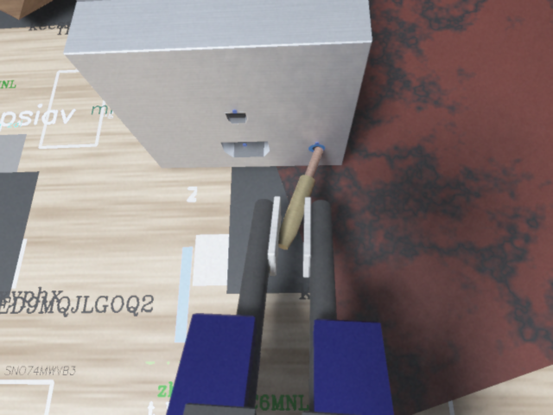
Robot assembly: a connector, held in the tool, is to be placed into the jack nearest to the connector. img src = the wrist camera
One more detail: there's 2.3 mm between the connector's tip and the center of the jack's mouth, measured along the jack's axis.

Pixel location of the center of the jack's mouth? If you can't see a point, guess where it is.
[316, 148]
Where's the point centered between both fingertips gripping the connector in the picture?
[292, 208]
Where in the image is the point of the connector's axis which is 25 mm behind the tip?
[302, 192]
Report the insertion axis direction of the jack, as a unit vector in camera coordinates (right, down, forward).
[0.01, -0.94, 0.33]
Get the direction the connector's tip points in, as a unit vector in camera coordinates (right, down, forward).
[0.34, -0.83, 0.43]
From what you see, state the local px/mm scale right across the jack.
2.1
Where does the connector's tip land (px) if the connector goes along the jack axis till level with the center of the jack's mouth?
[319, 144]
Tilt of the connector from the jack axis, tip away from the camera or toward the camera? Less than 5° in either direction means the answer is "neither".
Away
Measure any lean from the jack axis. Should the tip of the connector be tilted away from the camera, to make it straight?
No
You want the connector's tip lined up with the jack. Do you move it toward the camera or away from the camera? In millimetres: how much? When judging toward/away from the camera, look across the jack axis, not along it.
3 mm away
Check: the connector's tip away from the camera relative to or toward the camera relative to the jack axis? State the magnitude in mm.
3 mm toward
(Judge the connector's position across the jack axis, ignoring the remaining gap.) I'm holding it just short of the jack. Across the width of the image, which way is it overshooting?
To the right.
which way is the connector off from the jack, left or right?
right
